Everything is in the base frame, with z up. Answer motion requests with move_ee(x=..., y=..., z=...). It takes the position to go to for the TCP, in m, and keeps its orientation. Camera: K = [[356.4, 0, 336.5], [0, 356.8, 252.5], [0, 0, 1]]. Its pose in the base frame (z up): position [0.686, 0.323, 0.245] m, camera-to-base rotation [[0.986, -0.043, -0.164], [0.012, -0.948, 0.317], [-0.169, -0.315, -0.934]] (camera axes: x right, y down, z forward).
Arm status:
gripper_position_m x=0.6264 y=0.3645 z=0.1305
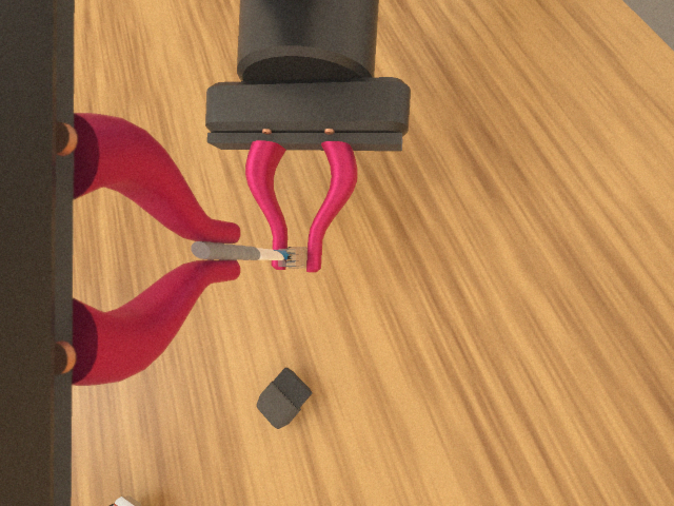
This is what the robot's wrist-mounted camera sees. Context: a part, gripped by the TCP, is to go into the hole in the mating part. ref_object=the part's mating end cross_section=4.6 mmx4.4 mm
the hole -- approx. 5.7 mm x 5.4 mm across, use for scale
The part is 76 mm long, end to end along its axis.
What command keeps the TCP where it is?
move_ee(x=0.6264, y=0.3645, z=0.1305)
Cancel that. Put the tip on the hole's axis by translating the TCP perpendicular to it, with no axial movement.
move_ee(x=0.6269, y=0.3634, z=0.1301)
